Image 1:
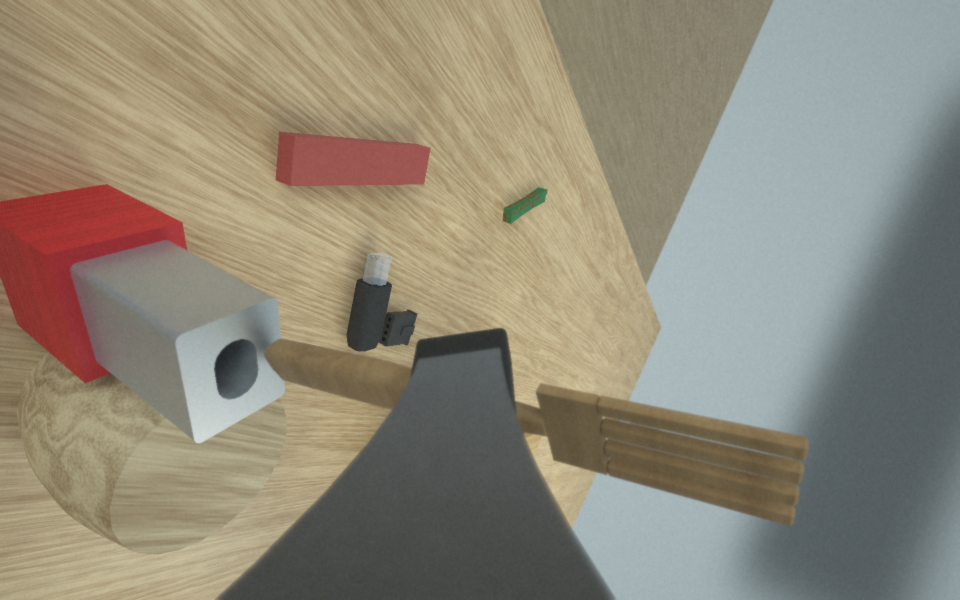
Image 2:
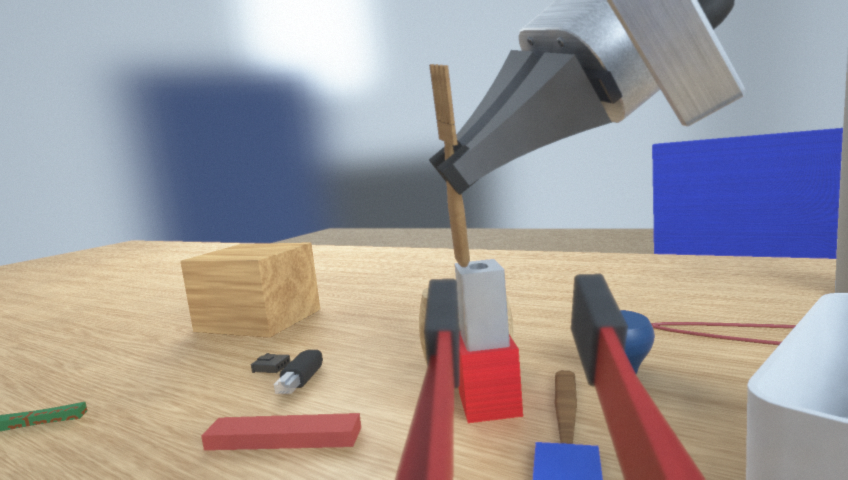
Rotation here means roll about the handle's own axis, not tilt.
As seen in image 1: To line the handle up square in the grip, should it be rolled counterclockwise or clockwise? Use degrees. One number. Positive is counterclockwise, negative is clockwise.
-8.7
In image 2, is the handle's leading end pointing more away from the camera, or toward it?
away
